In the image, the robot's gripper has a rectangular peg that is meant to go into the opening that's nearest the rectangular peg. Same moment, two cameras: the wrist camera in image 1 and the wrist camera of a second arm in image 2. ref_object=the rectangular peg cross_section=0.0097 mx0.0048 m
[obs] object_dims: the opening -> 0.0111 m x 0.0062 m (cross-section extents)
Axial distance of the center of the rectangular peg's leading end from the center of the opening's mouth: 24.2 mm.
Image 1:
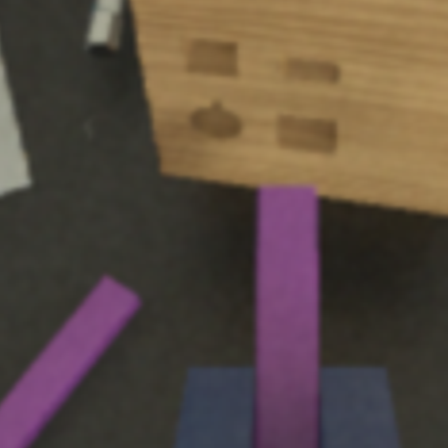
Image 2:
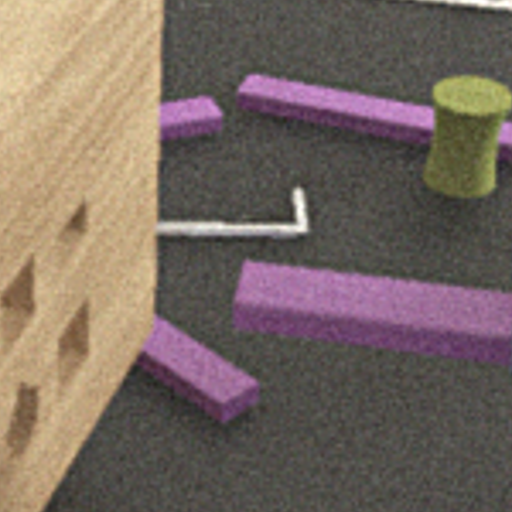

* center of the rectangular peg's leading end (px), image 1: (287,193)
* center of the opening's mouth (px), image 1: (308,69)
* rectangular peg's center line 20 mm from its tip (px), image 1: (287,297)
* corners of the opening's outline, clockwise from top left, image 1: (278,55), (340,63), (338,84), (278,76)
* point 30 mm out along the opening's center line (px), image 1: (280,209)
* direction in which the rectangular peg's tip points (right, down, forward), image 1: [0.00, -0.92, 0.40]
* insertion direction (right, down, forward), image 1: [0.17, -0.90, 0.39]
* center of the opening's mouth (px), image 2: (72,233)
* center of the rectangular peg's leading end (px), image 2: (239,294)
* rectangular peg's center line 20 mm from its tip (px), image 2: (392,314)
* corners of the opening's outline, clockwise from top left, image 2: (87,194), (87,230), (56,272), (56,235)
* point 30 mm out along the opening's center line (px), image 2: (282,281)
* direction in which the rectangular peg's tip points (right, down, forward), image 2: [-0.96, -0.12, 0.26]
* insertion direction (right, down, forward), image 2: [-0.90, -0.22, 0.38]
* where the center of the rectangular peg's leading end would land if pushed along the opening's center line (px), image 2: (73,255)
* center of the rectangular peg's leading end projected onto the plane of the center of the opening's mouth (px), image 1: (309,83)

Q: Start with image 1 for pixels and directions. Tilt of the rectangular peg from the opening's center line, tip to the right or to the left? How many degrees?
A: 9 degrees left

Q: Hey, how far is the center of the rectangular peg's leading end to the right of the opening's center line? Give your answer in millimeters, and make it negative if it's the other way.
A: 1

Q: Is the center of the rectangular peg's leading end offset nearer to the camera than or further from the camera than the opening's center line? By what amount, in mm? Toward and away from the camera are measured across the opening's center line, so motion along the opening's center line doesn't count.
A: 4 mm further

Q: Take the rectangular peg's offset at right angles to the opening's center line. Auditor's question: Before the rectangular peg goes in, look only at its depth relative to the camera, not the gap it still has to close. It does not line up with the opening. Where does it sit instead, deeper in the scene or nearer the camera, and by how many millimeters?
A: Deeper in the scene, 4 mm

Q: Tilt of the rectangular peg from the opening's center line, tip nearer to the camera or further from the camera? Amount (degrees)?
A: 1 degree further

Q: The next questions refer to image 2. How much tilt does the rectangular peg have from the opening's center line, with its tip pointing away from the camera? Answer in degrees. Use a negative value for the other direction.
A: -7

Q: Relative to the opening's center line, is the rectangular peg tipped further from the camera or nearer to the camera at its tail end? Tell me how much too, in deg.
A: 7 degrees further
